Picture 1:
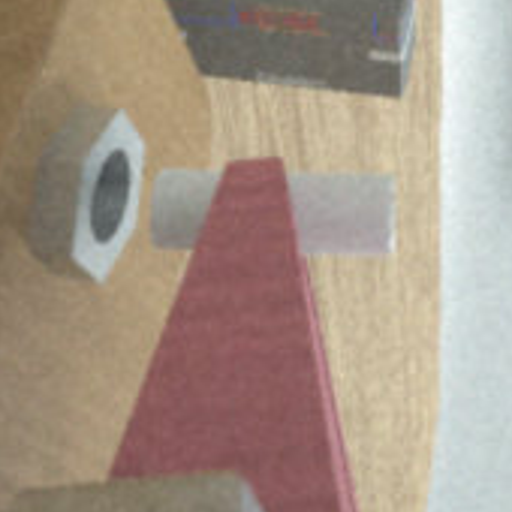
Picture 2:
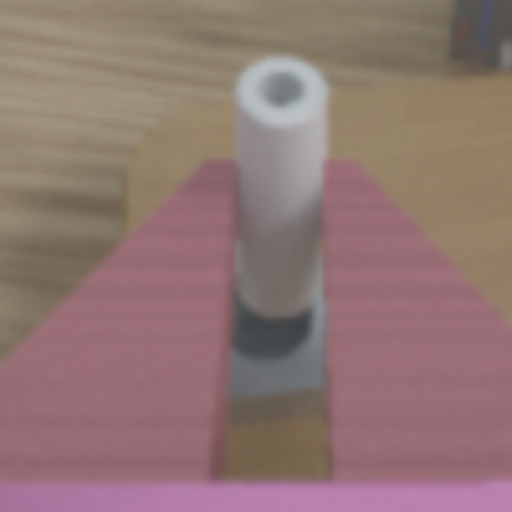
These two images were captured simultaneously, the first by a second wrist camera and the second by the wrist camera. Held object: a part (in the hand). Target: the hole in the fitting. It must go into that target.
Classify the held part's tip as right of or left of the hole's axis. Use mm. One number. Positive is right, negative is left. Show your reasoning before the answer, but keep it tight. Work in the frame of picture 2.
Tip at [278, 280], hole at [266, 311]
Gap along the axis ≈ 6.1 mm
Pushed straight in, it lands at [279, 311]
Its miss has a component of 12.6 px right
Scale that way ≈ 8.58 px/mm
Offset = 12.6 / 8.58 = 1.5 mm
So: 1.5
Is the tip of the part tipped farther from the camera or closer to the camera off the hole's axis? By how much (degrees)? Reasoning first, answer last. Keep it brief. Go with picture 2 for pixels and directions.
If it were straight, the part would be seen about 31° from end-on
It's seen about 39° from end-on
Its rear end leans 39 - 31 = 8° farther from the camera, so its tip points closer to the camera
So: 8° closer
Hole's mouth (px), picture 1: [111, 196]
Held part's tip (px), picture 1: [160, 208]
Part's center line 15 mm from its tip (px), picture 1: [282, 211]
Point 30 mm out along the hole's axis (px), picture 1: [353, 230]
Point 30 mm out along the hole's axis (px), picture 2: [261, 143]
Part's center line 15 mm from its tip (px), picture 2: [279, 182]
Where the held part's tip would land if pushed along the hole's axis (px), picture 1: [114, 201]
